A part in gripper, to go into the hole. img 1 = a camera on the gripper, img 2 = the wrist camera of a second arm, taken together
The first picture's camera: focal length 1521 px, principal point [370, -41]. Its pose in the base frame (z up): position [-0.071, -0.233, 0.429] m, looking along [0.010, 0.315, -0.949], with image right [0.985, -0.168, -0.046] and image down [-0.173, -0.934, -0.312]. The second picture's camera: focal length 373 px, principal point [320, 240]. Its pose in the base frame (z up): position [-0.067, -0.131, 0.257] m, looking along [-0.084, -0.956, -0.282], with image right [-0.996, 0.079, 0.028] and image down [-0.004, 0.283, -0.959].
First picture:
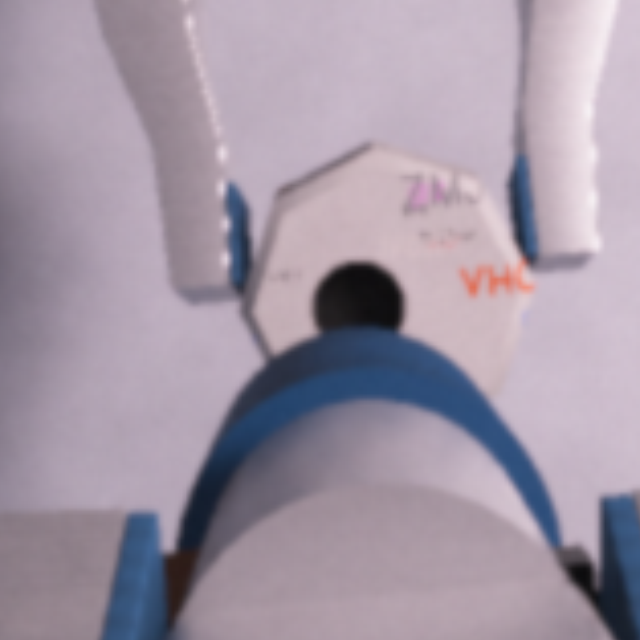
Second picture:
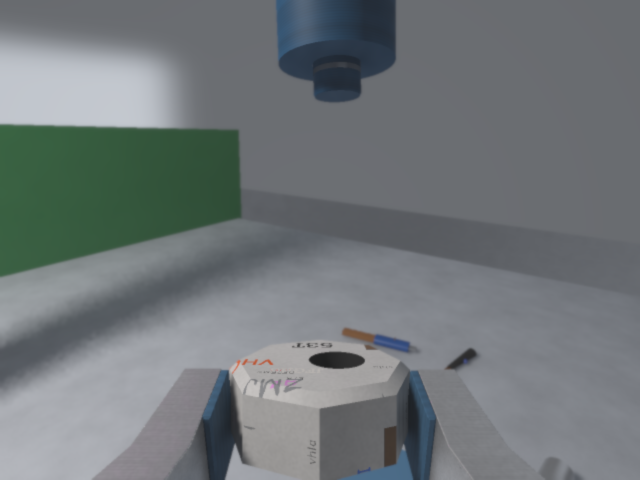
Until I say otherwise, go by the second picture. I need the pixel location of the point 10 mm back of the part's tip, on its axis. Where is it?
[336, 55]
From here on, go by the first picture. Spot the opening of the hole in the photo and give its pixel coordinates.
[358, 307]
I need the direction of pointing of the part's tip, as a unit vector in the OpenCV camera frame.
[-0.03, 0.15, 0.99]
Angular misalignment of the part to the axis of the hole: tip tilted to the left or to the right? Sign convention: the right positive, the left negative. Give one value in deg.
-1
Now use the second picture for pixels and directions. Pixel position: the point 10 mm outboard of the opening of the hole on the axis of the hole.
[336, 318]
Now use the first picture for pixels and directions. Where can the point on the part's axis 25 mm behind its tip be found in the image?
[364, 520]
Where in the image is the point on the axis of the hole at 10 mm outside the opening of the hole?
[358, 322]
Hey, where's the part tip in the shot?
[358, 467]
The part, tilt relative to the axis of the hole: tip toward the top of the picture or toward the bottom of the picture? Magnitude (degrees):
7° down
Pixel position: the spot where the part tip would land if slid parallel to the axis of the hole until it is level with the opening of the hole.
[359, 326]
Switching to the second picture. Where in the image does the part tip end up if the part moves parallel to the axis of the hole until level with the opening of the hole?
[336, 356]
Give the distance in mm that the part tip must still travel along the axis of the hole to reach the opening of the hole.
66.0 mm
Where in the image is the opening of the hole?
[336, 359]
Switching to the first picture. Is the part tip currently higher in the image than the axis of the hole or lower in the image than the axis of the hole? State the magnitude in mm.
2.7 mm lower
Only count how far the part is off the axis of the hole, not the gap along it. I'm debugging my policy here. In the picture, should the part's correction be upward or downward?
Upward
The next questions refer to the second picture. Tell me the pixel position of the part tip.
[337, 96]
